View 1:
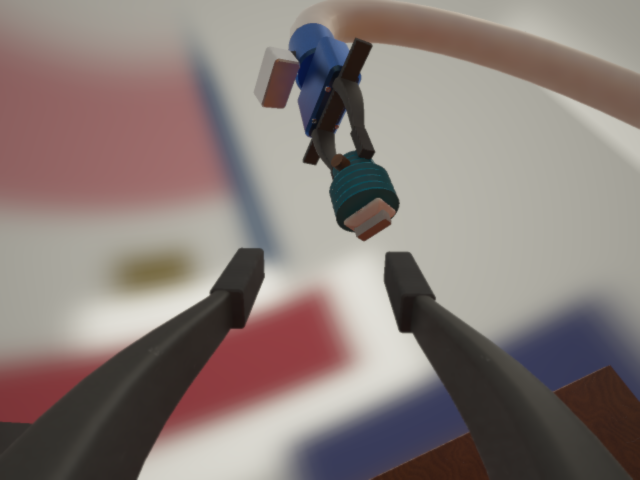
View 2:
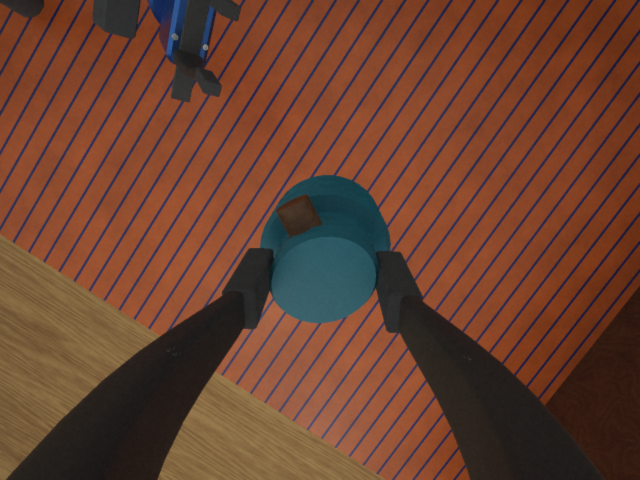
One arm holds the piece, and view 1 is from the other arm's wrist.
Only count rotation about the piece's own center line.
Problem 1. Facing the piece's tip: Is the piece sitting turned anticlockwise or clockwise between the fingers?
clockwise
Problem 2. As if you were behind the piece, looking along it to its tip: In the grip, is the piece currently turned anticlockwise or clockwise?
anticlockwise
